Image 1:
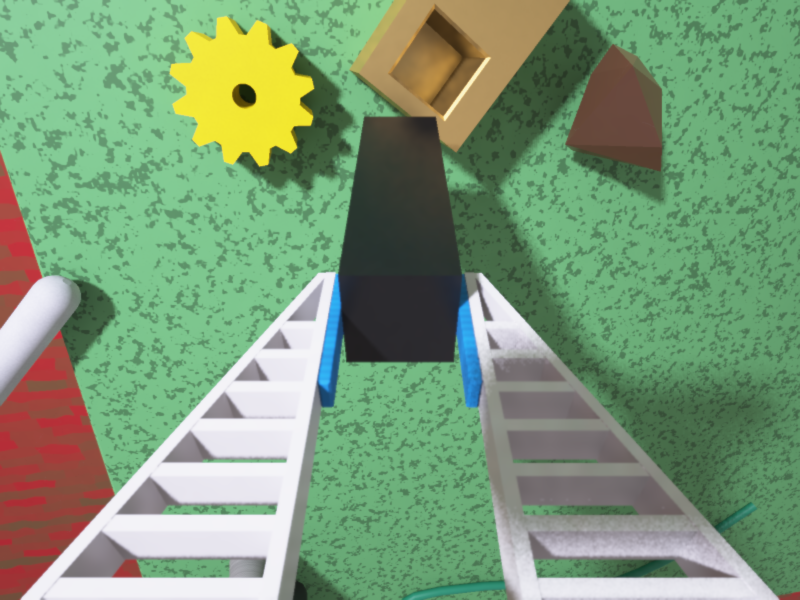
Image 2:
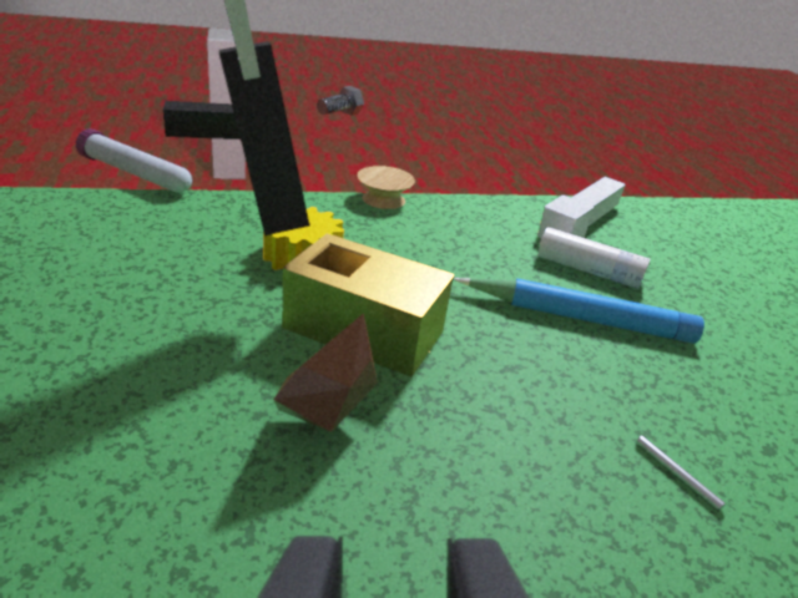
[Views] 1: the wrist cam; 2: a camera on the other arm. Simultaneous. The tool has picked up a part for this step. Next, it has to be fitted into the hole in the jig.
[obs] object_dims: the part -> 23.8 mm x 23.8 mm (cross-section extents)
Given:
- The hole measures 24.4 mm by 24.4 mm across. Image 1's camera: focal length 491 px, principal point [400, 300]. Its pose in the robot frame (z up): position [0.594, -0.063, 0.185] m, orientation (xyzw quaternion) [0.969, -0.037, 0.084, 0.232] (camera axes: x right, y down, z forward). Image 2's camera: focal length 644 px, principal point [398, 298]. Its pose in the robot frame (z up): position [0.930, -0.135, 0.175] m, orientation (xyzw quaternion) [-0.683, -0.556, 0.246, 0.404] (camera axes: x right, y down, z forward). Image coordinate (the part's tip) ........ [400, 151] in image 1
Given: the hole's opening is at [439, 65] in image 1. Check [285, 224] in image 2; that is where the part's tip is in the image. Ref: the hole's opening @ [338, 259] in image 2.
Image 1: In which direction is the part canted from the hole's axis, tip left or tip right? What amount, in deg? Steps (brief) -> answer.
Tip at [400, 151]
50 mm back along its center line: [400, 225]
If it were straight, that would be at [434, 185]
The difference has a component of 32.7 px left
At about 3.74 px/mm, that's 32.7 / 3.74 = 8.7 mm
Its back end leans asin(8.7 / 50) = 10° that way, so its tip points right
=> right, 10°
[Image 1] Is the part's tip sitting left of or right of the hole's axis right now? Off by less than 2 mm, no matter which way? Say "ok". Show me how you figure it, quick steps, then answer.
Tip at [400, 151], hole at [439, 65]
Gap along the axis ≈ 12.4 mm
Pushed straight in, it lands at [393, 145]
Its miss has a component of 44.8 px left
Scale that way ≈ 2.73 px/mm
Offset = 44.8 / 2.73 = 16.4 mm
=> left
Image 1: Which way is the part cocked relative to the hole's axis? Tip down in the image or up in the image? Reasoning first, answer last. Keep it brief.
Tip at [400, 151]
50 mm back along its center line: [400, 225]
If it were straight, that would be at [434, 185]
The difference has a component of 40.4 px down in the image
At about 3.74 px/mm, that's 40.4 / 3.74 = 10.8 mm
Its back end leans asin(10.8 / 50) = 12° that way, so its tip points up in the image
=> up
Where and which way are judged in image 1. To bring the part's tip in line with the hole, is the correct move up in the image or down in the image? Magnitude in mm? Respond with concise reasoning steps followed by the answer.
Tip at [400, 151], hole at [439, 65]
Gap along the axis ≈ 12.4 mm
Pushed straight in, it lands at [393, 145]
Its miss has a component of 79.3 px down in the image
Scale that way ≈ 2.98 px/mm
Offset = 79.3 / 2.98 = 26.6 mm
=> up, 26.6 mm
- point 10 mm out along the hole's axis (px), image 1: [447, 65]
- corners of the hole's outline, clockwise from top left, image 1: [435, 8], [487, 57], [444, 117], [391, 72]
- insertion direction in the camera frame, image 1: [-0.18, -0.44, 0.88]
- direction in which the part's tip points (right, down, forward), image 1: [0.00, -0.63, 0.77]
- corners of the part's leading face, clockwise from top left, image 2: [261, 222], [305, 213], [310, 226], [264, 236]
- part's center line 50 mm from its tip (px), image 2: [263, 129]
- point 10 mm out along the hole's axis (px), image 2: [339, 242]
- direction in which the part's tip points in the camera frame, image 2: [0.14, 0.88, 0.45]
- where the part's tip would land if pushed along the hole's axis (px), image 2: [285, 244]
